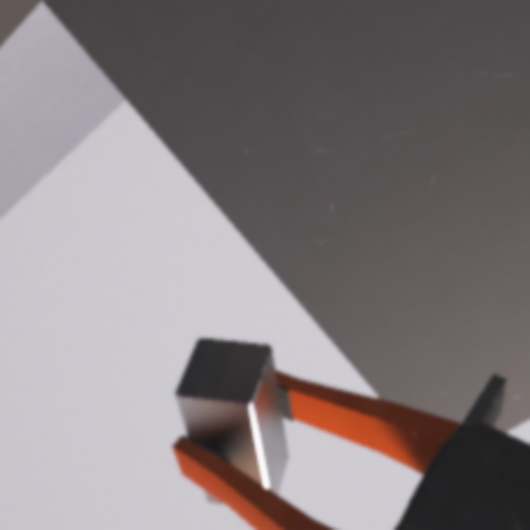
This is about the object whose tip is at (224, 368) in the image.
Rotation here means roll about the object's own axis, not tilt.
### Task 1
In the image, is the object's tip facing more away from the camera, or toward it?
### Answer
Toward
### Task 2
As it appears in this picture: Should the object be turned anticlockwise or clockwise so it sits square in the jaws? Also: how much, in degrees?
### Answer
22.1° clockwise
